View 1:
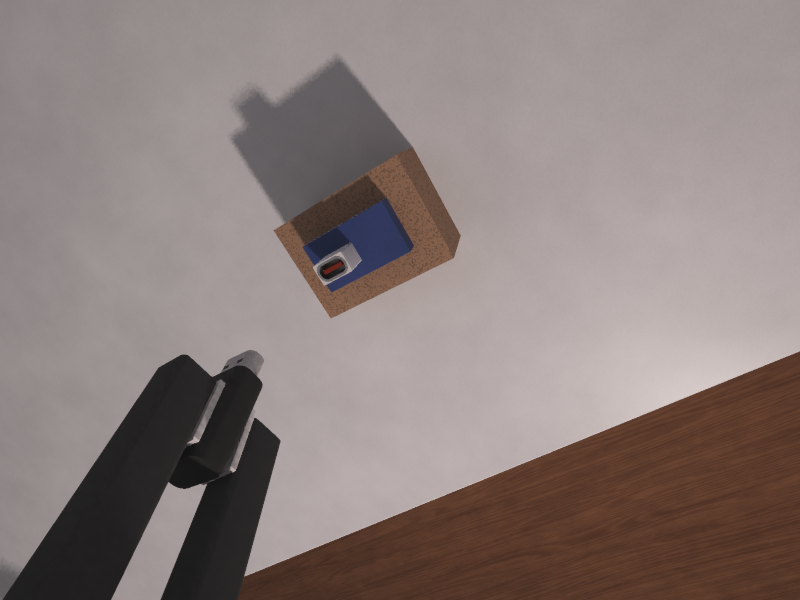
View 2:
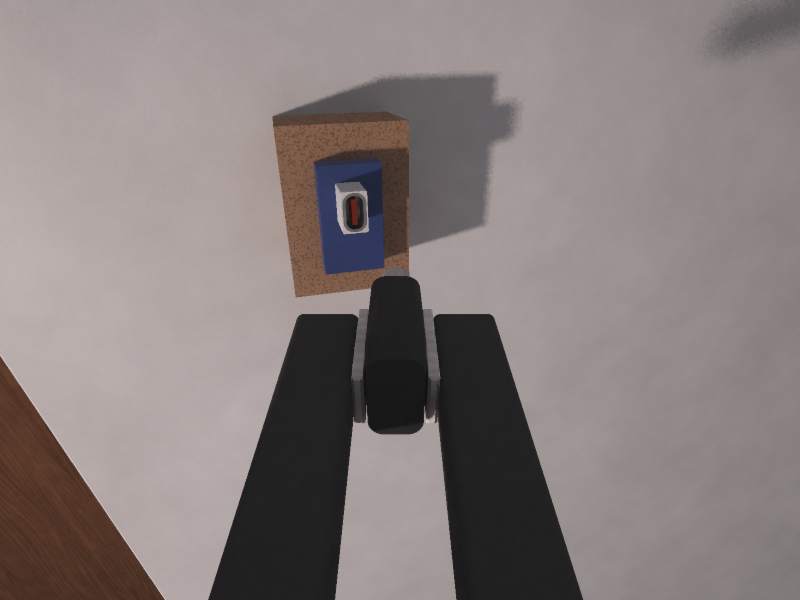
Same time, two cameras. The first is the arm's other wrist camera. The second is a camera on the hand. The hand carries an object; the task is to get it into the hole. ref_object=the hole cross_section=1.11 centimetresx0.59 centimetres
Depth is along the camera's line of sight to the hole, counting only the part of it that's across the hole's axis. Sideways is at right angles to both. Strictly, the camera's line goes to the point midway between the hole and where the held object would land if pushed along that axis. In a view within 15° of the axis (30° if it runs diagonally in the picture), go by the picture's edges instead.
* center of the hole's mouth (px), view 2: [354, 212]
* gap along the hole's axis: 66 mm
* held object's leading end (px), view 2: [395, 292]
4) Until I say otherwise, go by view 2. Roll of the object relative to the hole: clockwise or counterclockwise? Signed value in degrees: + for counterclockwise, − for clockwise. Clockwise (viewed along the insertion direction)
-1
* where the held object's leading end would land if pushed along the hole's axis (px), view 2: [347, 205]
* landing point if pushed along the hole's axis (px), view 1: [330, 277]
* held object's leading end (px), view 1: [245, 361]
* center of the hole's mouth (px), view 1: [332, 269]
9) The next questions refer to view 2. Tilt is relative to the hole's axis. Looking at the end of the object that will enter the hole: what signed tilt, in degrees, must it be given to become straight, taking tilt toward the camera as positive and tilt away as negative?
6°
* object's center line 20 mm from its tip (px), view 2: [395, 346]
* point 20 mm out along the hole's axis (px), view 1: [313, 287]
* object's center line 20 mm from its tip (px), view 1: [214, 422]
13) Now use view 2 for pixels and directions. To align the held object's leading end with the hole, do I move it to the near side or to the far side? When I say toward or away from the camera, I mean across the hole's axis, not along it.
far side
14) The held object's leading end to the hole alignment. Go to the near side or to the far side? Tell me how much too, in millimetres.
3 mm to the far side
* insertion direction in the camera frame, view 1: [0.21, -0.38, 0.90]
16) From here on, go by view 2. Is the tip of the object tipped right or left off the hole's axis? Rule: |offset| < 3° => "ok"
right
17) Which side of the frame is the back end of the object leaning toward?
Left
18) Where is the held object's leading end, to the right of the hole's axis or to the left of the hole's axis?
left
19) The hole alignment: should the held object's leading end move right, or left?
right
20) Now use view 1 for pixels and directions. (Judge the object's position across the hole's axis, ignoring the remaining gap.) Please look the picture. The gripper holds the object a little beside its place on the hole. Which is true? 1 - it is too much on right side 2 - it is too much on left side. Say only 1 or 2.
2
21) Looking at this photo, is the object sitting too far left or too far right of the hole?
It's sitting too far left.
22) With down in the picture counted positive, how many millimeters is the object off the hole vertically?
3 mm
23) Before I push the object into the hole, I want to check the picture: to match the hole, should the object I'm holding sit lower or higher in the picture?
higher
